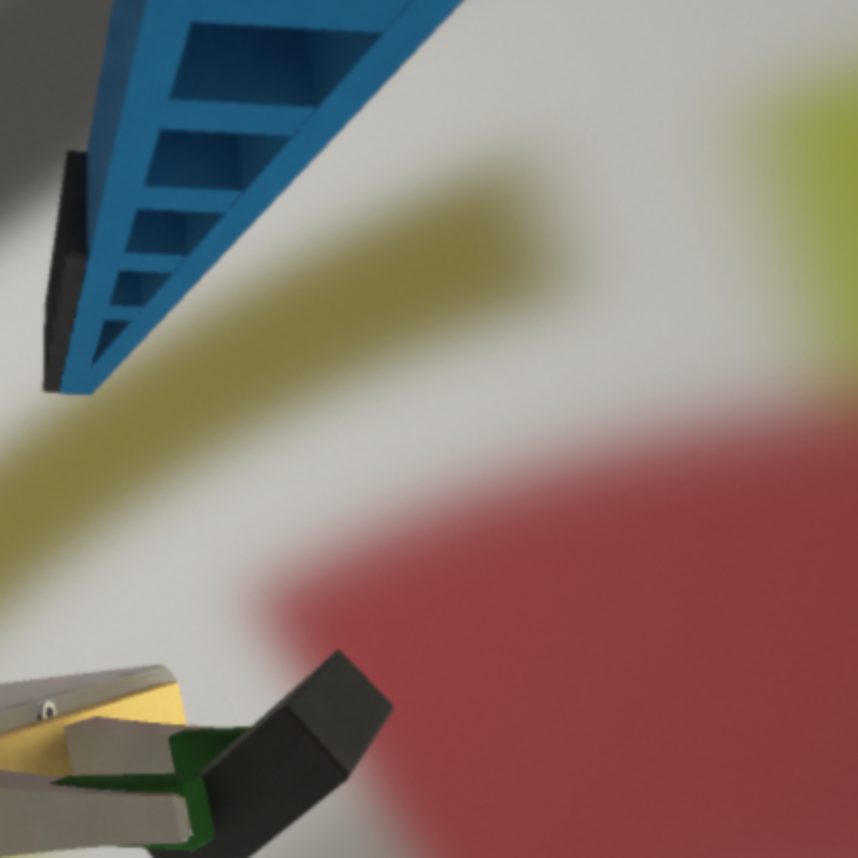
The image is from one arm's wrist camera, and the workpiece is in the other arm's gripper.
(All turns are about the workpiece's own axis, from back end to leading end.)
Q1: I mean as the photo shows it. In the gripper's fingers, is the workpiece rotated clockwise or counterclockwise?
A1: Counterclockwise
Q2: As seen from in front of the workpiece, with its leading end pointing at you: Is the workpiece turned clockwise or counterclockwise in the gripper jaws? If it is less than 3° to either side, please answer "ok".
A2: Counterclockwise
